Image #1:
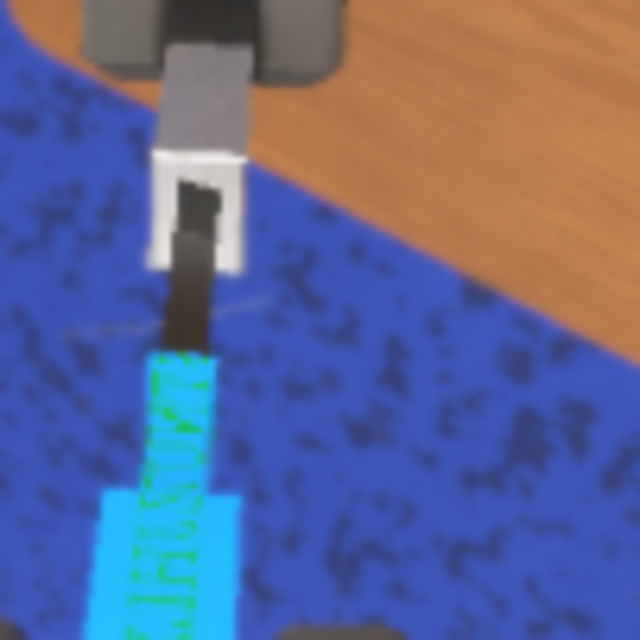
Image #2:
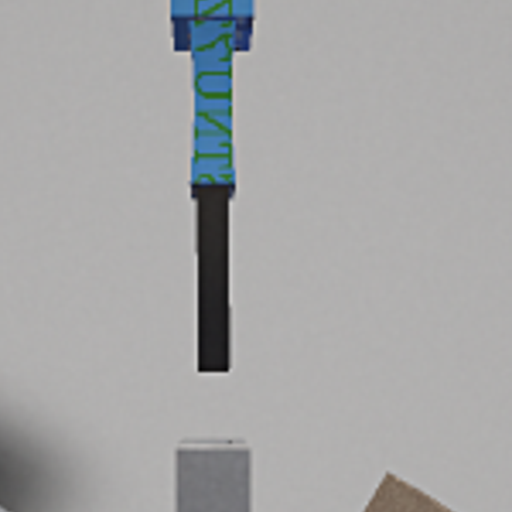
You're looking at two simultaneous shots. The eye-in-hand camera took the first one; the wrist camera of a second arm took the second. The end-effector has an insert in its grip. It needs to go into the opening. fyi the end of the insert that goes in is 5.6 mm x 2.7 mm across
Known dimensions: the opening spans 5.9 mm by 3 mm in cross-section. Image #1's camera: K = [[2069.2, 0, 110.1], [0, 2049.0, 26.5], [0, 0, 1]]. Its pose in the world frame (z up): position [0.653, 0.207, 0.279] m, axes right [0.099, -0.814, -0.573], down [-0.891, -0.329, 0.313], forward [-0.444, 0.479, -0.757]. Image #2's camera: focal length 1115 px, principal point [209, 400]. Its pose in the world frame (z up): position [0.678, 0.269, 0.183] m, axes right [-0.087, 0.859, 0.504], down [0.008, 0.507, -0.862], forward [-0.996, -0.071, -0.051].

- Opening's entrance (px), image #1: [197, 216]
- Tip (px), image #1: [193, 264]
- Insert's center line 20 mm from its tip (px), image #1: [178, 457]
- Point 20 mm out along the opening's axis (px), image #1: [182, 393]
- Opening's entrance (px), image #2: [213, 441]
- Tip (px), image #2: [213, 371]
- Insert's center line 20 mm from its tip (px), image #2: [212, 141]
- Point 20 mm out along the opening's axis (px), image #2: [213, 211]
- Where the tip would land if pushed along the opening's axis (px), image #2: [213, 441]
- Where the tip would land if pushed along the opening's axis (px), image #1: [197, 216]
